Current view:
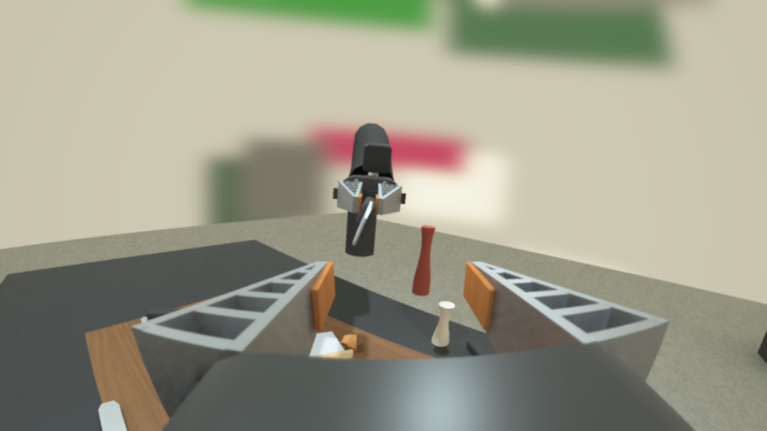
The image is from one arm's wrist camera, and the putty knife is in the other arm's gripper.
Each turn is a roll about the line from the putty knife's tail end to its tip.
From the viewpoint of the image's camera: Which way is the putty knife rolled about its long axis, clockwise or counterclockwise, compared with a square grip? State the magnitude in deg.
clockwise, 20°

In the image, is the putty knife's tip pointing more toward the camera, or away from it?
toward

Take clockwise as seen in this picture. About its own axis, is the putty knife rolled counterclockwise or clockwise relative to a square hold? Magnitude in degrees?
clockwise, 20°
